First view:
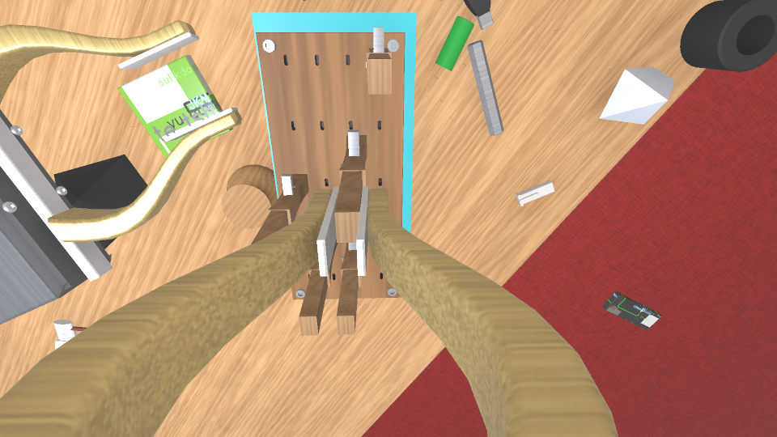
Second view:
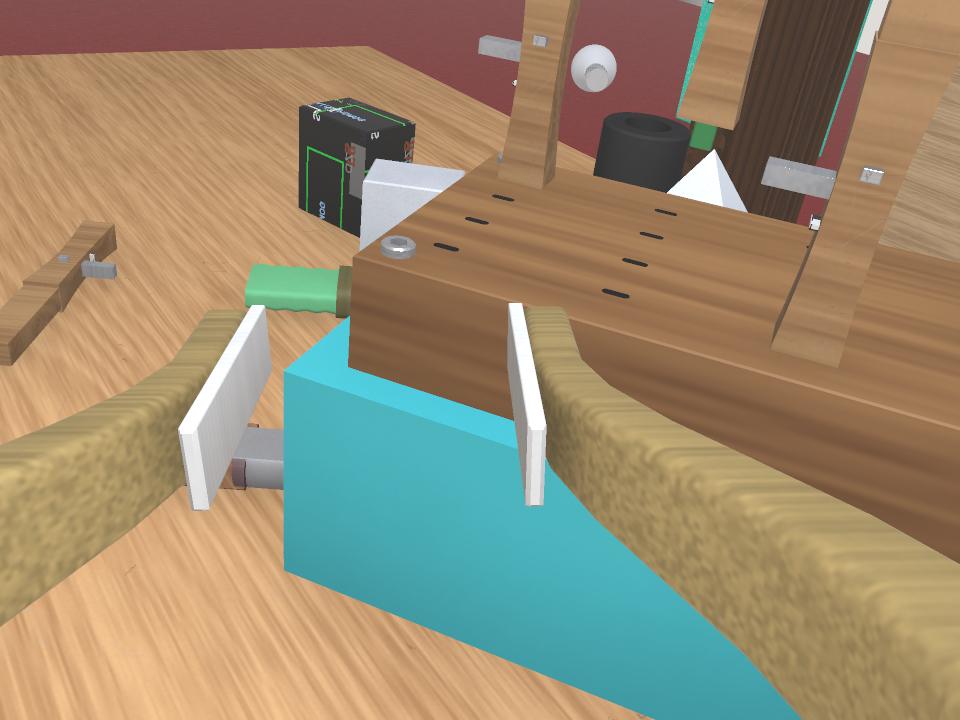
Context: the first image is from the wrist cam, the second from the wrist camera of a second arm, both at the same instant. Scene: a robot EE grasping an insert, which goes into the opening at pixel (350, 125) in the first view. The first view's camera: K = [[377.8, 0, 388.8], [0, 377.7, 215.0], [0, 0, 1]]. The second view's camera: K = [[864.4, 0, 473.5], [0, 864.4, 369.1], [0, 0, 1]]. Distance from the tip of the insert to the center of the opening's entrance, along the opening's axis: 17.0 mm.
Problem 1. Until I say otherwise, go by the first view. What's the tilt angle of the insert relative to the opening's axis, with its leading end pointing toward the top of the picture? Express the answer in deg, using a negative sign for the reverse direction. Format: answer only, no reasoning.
1
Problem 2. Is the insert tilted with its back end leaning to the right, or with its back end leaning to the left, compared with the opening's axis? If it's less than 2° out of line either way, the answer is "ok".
ok
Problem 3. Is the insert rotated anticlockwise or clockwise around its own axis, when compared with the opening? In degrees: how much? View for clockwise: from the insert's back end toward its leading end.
Unclear from this view: probably between 5° clockwise and 24° anticlockwise. I'd look again from closer, or from another side.
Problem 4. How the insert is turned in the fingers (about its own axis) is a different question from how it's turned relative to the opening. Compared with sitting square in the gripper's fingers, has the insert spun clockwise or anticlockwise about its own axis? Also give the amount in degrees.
Hard to tell from this view: probably between 23° clockwise and 6° anticlockwise. I'd look again from closer, or from another side.
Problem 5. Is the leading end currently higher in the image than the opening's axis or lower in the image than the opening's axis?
Lower
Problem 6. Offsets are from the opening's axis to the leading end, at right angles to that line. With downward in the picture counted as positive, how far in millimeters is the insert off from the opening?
+4.3 mm
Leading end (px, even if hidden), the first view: [357, 142]
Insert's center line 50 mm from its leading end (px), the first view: [352, 183]
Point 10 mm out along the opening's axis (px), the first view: [349, 130]
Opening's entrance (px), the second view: [651, 235]
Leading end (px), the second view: [699, 148]
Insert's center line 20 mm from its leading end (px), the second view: [732, 32]
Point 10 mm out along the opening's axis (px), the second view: [663, 185]
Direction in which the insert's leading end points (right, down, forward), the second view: [-0.14, 0.84, 0.52]
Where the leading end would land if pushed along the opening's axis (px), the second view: [677, 234]
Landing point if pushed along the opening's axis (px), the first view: [358, 133]
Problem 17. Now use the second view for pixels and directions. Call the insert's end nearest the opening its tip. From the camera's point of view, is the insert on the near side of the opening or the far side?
The far side.
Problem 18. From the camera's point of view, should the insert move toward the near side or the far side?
Toward the near side.
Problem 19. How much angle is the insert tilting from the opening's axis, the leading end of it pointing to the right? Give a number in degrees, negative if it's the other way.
-1
